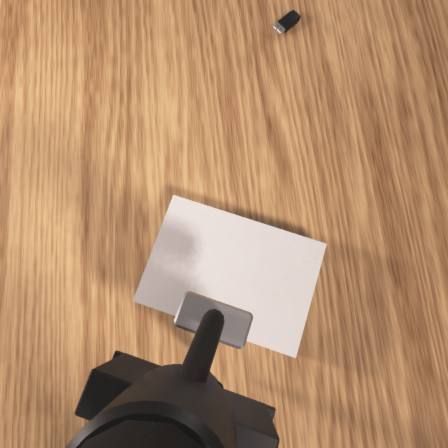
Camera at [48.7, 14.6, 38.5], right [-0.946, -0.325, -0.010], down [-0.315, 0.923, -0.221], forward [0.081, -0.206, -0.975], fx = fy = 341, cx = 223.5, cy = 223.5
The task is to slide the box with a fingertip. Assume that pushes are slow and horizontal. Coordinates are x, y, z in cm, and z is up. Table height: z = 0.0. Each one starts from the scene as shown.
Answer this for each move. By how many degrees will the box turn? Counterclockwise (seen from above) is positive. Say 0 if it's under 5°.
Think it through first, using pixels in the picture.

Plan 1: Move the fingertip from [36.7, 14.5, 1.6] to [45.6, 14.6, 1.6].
Center of mass: [231, 273]
Path: [338, 338] to [255, 310]
Looking along the push, its line passes 2.8 cm left of the center of mass.
Pushing on the left turns it clockwise.
Answer: -11

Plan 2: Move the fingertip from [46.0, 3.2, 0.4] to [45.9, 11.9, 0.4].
Center of mass: [231, 273]
Path: [281, 212] to [259, 285]
Looking along the push, its line passes 3.4 cm left of the center of mass.
Pushing on the left turns it clockwise.
Answer: -23

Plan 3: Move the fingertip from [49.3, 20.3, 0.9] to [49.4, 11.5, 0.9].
Center of mass: [231, 273]
Path: [204, 352] to [230, 271]
Looking along the push, its line passes 0.1 cm left of the center of mass.
That leaves almost no lever to turn it.
Answer: 0

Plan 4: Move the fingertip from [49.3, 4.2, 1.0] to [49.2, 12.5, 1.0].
Center of mass: [231, 273]
Path: [252, 210] to [229, 280]
The line of the push goes through the center of mass.
That leaves almost no lever to turn it.
Answer: 0

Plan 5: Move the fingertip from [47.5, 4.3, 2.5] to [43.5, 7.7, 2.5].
Center of mass: [231, 273]
Path: [268, 212] to [295, 254]
Looking along the push, its line passes 6.9 cm left of the center of mass.
Pushing on the left turns it clockwise.
Answer: -13
